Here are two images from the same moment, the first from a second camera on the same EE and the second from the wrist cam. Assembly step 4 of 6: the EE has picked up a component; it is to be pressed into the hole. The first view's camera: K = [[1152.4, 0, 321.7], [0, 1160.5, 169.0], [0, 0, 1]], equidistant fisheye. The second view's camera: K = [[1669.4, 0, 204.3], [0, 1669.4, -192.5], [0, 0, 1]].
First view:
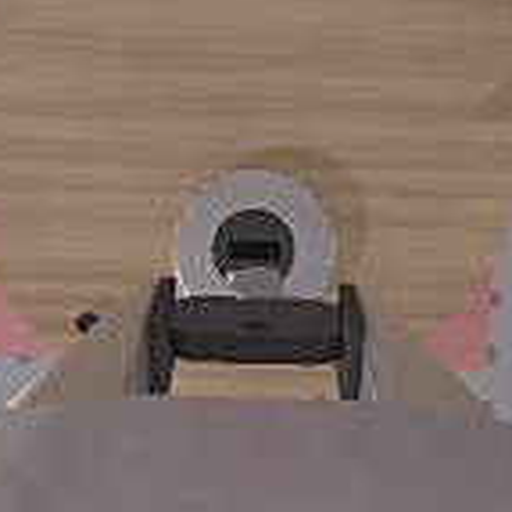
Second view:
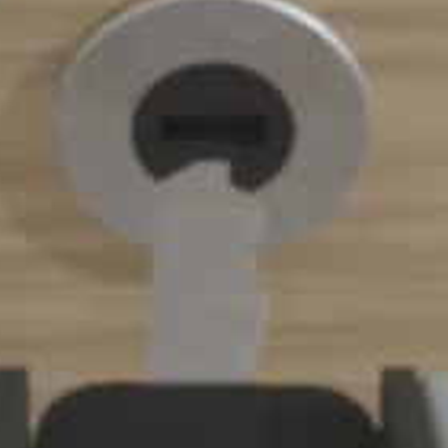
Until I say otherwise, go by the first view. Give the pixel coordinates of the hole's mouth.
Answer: (253, 250)

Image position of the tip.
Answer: (253, 274)

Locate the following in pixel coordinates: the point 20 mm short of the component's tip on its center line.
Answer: (254, 300)

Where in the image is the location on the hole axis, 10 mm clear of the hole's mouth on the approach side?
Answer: (253, 260)

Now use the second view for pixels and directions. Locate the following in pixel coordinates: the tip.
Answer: (213, 176)

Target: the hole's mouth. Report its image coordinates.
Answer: (213, 132)

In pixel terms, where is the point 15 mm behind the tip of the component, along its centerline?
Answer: (210, 294)

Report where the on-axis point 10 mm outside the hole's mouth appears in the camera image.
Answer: (213, 200)

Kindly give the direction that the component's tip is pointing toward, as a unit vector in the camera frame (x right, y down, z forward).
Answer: [0.02, -0.39, 0.92]

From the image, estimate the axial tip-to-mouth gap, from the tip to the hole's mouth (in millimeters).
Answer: 10 mm

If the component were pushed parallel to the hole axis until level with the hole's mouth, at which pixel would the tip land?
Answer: (212, 109)

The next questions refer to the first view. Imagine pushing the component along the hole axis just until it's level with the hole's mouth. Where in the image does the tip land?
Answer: (253, 264)

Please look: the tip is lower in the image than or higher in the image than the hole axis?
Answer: Lower

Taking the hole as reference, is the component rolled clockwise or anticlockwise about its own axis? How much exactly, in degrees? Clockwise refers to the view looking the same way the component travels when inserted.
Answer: 0°

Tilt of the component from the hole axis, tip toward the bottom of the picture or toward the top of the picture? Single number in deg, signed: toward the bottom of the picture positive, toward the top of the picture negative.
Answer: 0

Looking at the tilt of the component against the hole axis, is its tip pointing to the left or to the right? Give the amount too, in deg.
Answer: Left, 1°

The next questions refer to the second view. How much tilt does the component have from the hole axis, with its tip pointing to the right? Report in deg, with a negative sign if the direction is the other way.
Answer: +1
